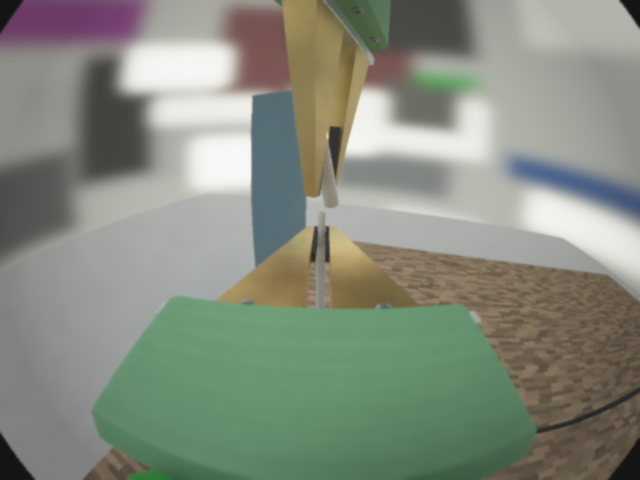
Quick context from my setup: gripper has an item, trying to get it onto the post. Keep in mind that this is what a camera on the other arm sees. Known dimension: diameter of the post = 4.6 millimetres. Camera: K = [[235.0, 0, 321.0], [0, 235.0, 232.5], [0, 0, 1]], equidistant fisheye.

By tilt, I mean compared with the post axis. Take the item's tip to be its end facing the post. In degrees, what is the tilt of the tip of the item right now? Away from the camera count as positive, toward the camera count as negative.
+16°

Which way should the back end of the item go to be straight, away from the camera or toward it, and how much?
Away from the camera, 16 degrees.

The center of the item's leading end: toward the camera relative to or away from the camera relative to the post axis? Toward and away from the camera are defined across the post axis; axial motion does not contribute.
away

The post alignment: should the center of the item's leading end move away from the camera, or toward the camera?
toward

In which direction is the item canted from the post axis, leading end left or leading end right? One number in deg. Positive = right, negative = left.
11

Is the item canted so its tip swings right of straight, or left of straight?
Right
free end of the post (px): [321, 211]
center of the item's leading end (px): [331, 204]
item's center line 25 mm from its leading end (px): [323, 164]
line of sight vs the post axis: 70 degrees
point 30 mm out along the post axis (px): [322, 157]
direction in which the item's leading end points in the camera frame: [0.19, 0.74, 0.64]
